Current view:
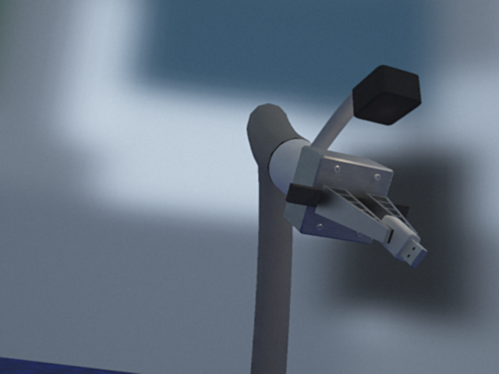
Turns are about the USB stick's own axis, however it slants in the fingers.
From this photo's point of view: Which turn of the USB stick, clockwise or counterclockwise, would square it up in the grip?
Counterclockwise
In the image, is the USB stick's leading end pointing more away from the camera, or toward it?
Toward
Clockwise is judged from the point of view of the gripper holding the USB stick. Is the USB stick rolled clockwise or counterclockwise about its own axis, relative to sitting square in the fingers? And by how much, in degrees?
16 deg counterclockwise
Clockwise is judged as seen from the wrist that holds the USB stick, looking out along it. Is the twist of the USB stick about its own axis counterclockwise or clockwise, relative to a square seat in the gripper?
Counterclockwise
